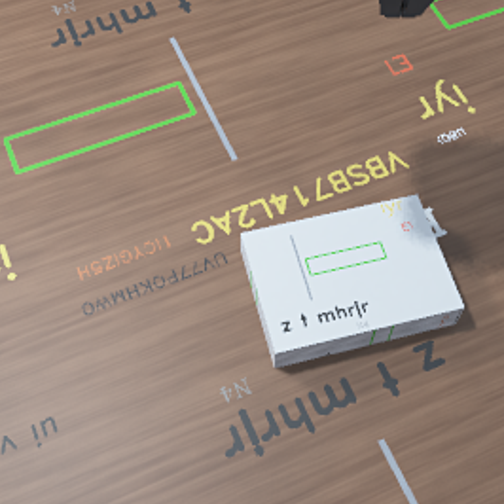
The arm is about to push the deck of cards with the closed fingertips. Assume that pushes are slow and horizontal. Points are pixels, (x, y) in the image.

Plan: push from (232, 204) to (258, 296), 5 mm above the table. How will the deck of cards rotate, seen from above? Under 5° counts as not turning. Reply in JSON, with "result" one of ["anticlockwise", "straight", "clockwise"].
{"result": "anticlockwise"}

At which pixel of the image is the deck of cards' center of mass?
(348, 278)

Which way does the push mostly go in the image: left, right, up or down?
down
